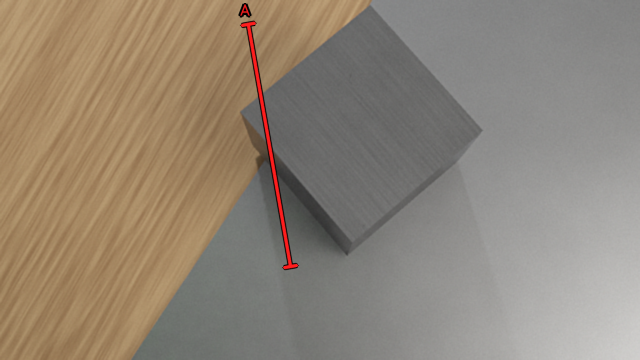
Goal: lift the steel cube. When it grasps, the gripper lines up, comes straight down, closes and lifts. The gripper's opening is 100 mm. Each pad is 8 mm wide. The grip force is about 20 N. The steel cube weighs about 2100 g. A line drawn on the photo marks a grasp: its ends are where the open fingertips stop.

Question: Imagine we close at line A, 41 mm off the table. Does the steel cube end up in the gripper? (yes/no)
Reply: no
